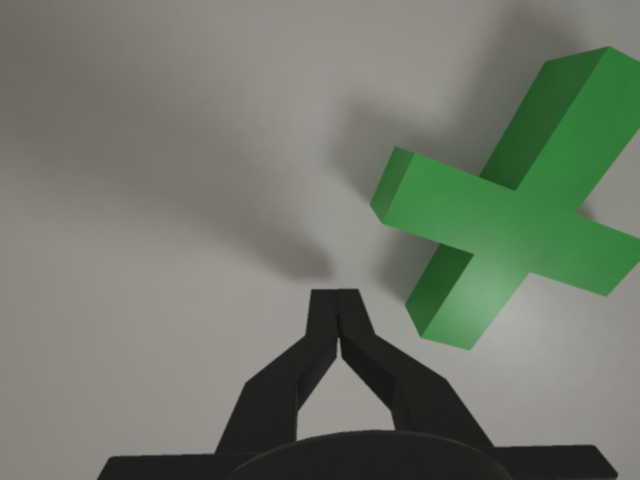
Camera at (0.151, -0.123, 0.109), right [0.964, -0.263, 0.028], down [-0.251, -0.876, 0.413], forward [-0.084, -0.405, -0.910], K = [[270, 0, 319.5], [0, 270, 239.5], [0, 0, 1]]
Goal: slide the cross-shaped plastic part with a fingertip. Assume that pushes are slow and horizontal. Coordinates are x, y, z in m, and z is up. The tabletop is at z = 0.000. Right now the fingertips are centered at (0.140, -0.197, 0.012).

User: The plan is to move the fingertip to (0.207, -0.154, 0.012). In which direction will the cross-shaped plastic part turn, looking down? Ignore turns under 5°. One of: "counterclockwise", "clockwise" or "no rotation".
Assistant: clockwise
